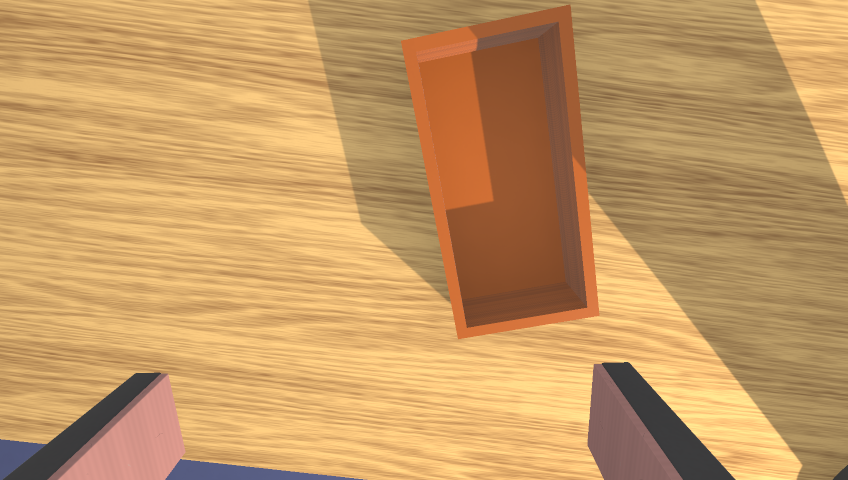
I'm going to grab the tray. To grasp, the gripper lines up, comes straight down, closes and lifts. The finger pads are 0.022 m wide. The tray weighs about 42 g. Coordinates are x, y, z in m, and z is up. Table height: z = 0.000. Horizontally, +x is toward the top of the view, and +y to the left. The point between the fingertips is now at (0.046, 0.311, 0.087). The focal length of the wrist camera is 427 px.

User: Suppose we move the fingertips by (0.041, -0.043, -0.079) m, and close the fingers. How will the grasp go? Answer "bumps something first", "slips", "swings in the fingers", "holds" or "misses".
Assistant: holds

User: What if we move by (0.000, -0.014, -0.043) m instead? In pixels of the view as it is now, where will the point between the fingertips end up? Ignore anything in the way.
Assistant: (437, 324)

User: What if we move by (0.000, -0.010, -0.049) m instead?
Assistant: (427, 316)

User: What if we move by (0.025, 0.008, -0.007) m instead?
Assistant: (349, 298)

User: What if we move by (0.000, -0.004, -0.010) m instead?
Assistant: (400, 383)

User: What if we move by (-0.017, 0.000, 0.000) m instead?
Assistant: (383, 468)

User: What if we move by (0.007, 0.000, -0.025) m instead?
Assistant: (390, 331)

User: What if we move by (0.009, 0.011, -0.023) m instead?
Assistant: (349, 326)
